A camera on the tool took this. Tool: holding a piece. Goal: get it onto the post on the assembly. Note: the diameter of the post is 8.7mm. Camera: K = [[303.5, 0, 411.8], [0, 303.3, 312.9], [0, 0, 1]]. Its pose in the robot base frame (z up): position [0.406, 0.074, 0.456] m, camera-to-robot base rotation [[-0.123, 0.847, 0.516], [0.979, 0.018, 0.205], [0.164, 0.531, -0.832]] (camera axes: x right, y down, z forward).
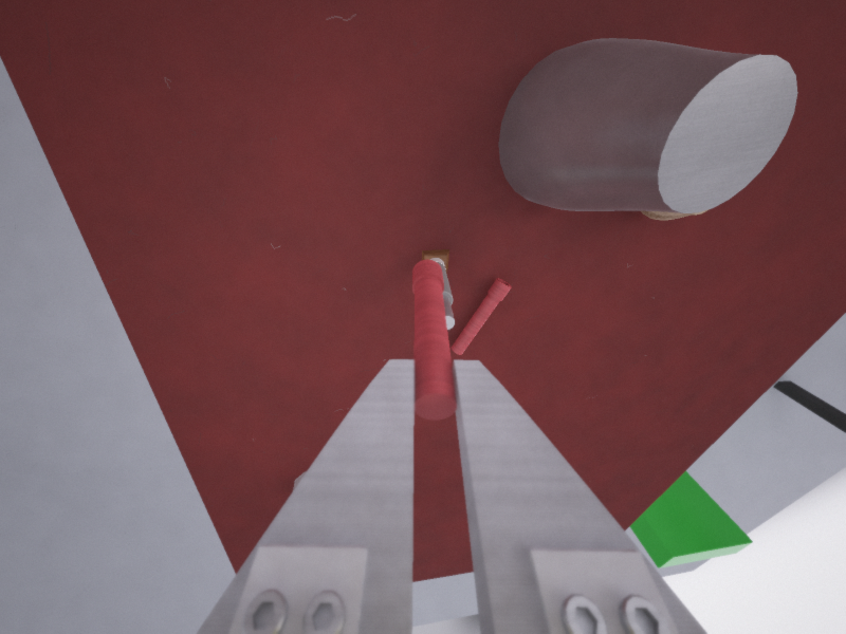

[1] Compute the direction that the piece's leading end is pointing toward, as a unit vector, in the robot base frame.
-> [-0.09, 0.16, -0.98]
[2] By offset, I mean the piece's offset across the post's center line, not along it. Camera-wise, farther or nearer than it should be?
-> Nearer
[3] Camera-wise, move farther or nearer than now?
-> Farther
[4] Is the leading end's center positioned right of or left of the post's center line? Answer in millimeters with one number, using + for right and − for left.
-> -5.0
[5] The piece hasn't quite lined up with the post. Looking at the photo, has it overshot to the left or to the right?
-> It has overshot to the left.
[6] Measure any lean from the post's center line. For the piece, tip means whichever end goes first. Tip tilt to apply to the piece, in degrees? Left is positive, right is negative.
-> +2°
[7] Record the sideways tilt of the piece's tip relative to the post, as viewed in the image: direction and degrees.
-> Right, 2°
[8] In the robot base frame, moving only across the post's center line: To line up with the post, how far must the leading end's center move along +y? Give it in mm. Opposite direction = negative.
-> 14.2
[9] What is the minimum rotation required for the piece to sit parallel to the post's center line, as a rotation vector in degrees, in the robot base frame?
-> [-1, -4, -1]
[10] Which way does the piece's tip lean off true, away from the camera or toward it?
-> Toward
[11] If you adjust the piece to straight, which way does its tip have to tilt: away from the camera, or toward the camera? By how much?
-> Away from the camera, 4 degrees
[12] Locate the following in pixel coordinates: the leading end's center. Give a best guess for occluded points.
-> (427, 272)
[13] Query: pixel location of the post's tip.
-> (446, 323)
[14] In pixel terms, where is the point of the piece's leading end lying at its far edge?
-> (429, 285)
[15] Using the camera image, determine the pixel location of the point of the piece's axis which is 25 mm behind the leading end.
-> (429, 304)
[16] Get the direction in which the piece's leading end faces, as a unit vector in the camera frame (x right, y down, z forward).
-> [0.01, -0.59, 0.80]
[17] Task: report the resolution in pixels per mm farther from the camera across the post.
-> 1.6
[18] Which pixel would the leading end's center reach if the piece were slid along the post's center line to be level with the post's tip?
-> (427, 270)
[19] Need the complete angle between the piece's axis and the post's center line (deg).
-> 4
